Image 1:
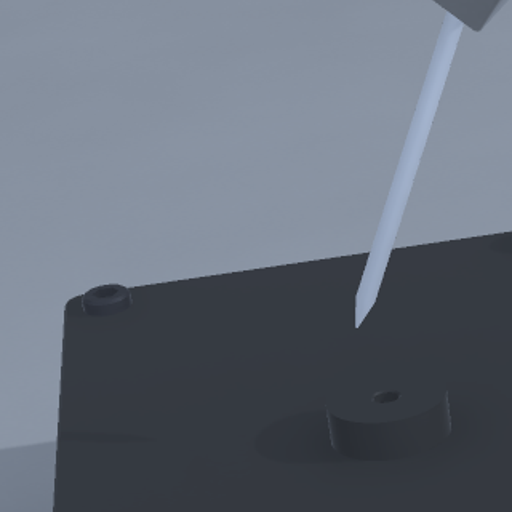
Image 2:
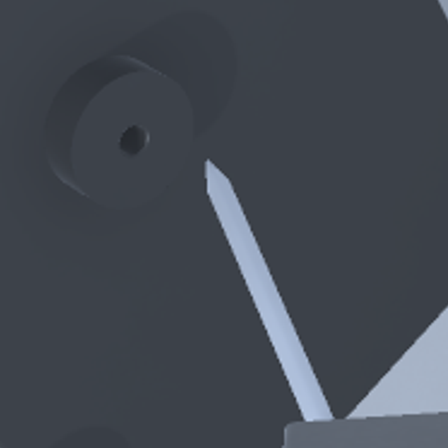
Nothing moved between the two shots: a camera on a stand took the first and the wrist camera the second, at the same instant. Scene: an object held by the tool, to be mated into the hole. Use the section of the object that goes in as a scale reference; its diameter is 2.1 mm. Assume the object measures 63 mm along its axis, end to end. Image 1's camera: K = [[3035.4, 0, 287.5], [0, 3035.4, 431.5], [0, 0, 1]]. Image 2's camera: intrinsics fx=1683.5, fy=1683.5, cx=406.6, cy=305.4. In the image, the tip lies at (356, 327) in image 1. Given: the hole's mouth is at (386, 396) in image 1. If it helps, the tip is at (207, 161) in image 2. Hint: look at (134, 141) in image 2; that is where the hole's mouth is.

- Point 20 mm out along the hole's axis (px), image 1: (362, 224)
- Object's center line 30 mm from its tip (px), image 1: (441, 60)
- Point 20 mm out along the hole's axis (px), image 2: (270, 220)
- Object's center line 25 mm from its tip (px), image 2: (301, 378)
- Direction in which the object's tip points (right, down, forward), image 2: [-0.37, -0.73, 0.57]
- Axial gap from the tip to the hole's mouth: 8.1 mm
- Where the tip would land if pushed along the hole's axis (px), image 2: (155, 132)
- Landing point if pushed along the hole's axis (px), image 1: (366, 395)
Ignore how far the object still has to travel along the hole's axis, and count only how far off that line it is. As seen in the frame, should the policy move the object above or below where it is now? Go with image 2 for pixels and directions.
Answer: Below
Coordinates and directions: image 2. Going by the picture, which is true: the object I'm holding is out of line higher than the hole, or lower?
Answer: higher
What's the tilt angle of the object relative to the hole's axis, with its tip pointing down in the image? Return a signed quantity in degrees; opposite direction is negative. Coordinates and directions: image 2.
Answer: -27
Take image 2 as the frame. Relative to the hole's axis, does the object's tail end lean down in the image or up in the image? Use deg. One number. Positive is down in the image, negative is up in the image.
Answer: +27
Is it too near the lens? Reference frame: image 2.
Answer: No
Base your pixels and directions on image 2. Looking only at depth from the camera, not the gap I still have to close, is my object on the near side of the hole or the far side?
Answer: It's on the far side.
